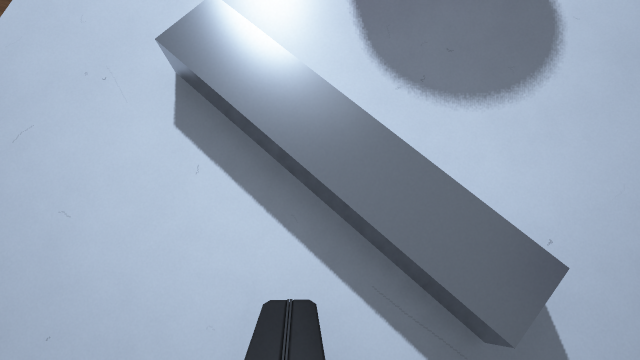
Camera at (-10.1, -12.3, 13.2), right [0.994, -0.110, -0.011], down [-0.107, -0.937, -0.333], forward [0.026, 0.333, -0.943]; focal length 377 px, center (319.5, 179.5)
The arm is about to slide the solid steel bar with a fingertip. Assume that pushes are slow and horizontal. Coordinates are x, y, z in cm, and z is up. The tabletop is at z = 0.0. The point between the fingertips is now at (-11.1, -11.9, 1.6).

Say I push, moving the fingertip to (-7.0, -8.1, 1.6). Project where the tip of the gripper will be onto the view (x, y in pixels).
(401, 170)

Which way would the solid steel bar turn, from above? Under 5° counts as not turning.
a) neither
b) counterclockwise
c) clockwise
b

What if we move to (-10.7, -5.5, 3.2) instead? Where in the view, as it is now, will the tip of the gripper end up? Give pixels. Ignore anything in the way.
(278, 84)

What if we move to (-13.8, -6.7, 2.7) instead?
(184, 137)
